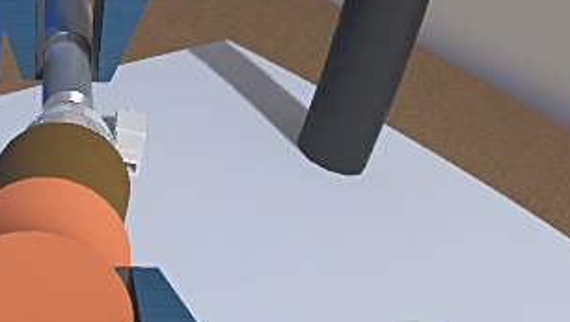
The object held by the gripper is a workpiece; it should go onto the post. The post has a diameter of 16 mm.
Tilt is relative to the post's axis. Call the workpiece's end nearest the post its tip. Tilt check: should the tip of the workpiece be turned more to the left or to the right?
left
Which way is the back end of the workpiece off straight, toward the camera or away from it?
Toward the camera, by 19°.
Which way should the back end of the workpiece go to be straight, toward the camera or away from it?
Away from the camera, by 19°.
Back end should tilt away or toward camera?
away
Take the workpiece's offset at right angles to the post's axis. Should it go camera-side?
No.
